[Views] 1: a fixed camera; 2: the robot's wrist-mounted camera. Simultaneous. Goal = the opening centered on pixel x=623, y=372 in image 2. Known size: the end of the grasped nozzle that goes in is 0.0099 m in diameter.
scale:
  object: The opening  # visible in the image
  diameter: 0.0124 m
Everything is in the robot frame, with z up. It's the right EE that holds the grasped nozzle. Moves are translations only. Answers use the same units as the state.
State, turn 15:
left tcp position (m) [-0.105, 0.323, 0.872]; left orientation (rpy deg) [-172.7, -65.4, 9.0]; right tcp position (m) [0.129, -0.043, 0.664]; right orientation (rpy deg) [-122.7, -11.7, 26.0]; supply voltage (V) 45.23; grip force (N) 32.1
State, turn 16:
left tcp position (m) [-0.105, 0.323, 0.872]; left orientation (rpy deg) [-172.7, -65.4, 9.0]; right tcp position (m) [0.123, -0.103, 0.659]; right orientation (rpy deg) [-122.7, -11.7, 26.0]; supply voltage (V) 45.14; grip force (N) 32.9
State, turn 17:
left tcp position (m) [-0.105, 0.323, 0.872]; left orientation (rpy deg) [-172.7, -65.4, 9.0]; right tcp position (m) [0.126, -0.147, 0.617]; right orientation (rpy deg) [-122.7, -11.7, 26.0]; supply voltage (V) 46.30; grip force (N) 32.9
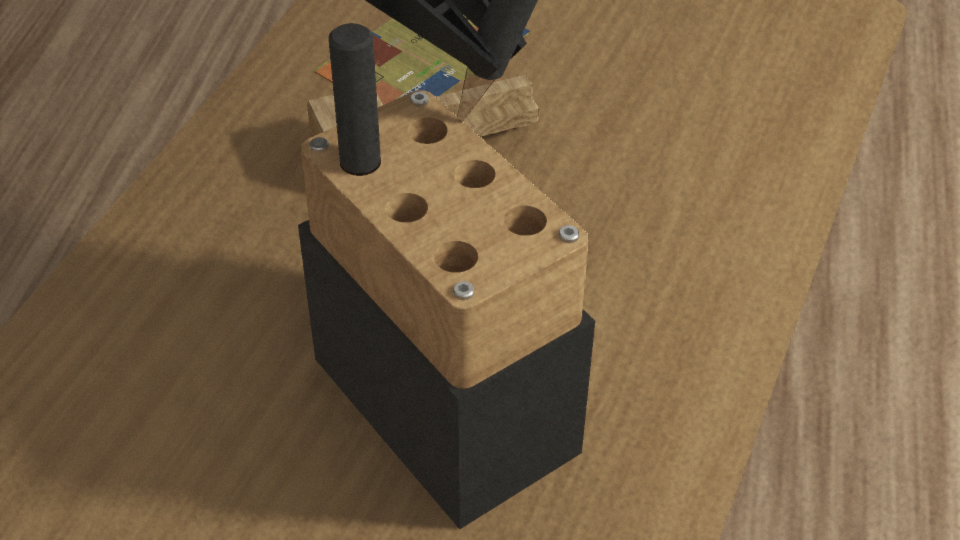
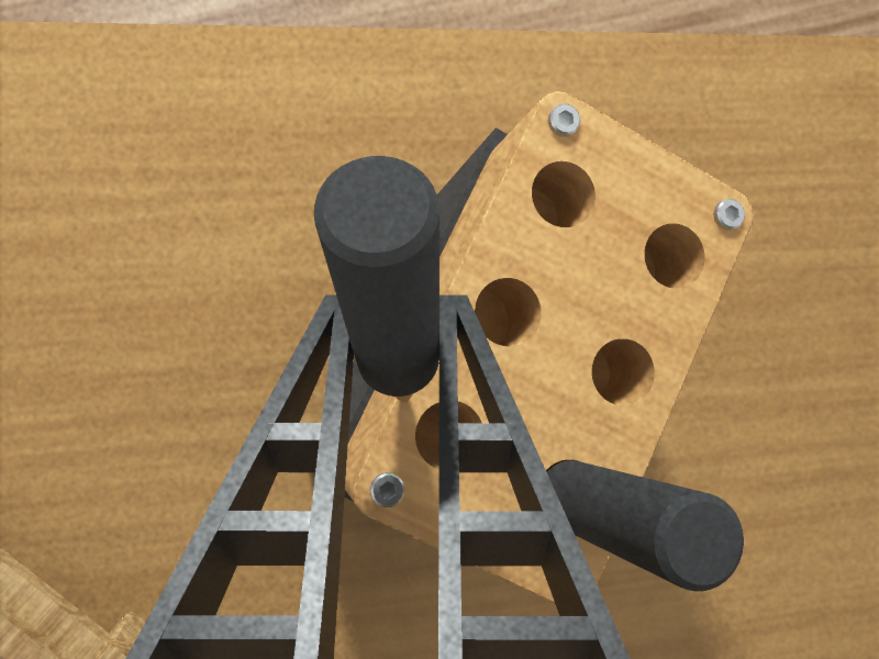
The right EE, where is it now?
[0.126, -0.147, 0.617]
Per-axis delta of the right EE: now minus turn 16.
[0.003, -0.044, -0.042]
